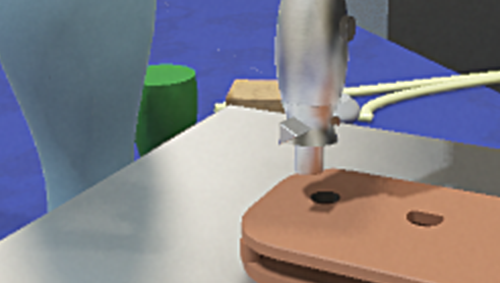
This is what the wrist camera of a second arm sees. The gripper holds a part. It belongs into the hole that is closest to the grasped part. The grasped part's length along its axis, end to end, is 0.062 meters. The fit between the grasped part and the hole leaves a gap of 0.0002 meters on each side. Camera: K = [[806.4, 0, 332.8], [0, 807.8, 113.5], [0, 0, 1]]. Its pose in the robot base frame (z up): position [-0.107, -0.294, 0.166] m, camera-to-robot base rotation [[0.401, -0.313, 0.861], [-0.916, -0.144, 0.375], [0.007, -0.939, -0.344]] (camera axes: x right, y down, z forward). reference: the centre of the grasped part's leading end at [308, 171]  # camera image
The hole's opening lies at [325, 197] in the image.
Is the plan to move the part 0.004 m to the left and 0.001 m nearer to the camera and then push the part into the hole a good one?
Not yet. That move goes the wrong way. Tilt the part's top 8.3° nearer to the camera, pivoting on its bottom. Shift the part 0.004 m to the right and 0.001 m nearer to the camera. Then guide it straight in.
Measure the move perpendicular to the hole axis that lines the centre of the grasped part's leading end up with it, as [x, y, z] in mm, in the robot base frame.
[1.2, -3.9, 0.0]
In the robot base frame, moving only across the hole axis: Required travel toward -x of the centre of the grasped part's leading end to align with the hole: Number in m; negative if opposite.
-0.001
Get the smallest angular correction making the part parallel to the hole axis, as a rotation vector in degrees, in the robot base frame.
[2, -8, 0]
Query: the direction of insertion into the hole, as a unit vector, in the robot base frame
[0.00, 0.00, -1.00]
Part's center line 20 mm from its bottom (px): [311, 91]
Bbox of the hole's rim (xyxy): [309, 190, 340, 204]
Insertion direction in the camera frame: [-0.01, 0.94, 0.34]
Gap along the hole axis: 0.007 m
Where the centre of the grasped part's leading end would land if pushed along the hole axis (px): [308, 196]
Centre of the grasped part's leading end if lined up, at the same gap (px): [325, 172]
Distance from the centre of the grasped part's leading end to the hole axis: 0.004 m
